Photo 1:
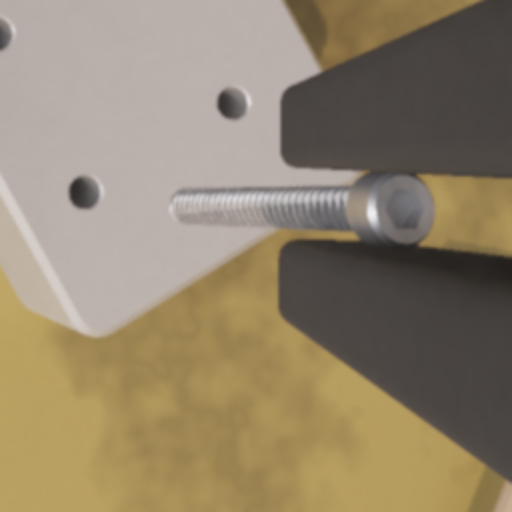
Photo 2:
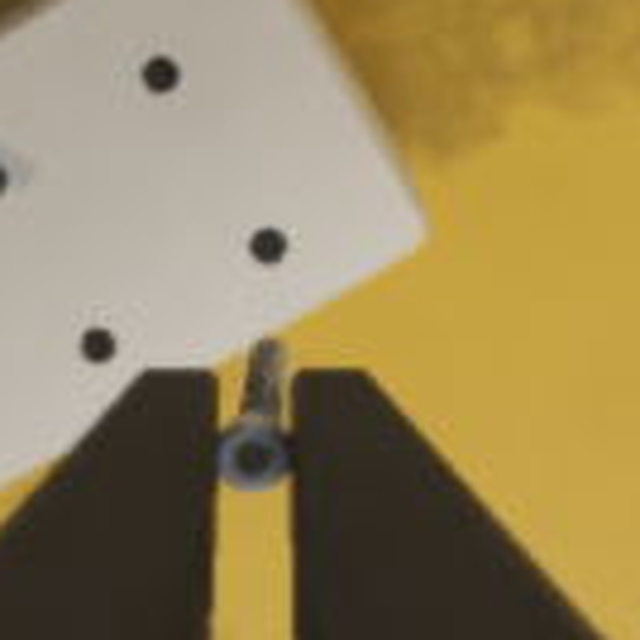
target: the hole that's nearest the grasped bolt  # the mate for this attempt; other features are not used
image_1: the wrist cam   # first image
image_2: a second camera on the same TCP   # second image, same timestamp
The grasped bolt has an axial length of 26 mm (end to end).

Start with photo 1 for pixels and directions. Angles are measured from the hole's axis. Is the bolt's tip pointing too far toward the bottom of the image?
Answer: Yes

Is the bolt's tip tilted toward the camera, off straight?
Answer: Yes.

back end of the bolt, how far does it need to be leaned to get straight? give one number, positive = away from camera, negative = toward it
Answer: -5°

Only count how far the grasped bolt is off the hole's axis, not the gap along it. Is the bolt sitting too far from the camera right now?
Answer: No

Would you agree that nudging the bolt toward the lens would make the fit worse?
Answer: Yes
